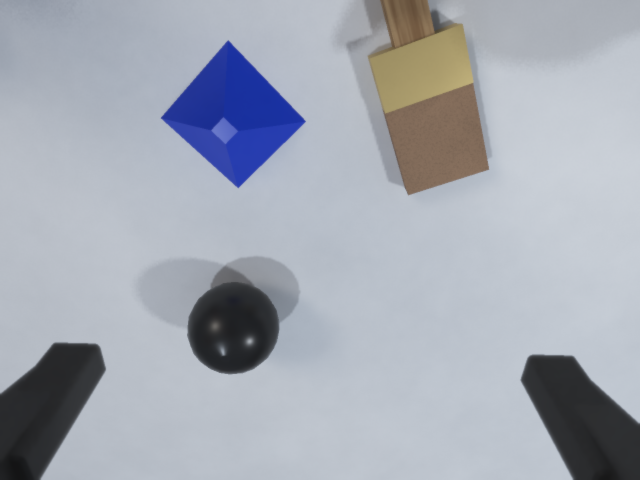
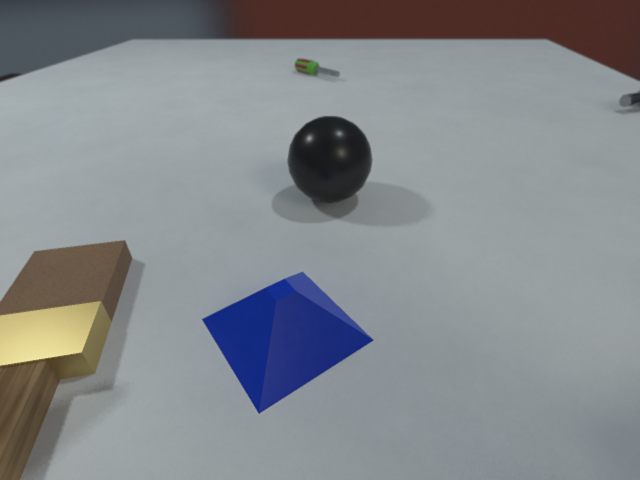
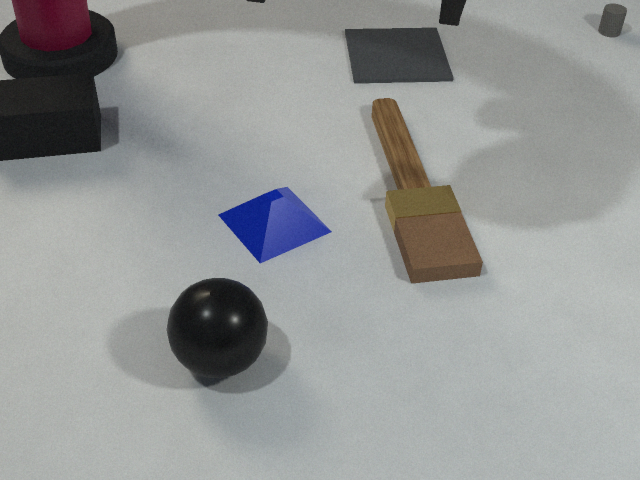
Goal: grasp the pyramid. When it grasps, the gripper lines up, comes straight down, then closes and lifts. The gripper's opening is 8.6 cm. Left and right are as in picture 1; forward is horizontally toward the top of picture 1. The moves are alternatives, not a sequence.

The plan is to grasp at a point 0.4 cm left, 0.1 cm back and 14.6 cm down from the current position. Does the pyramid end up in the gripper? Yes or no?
No

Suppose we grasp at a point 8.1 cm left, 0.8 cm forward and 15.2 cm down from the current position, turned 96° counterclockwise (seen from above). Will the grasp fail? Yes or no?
Yes
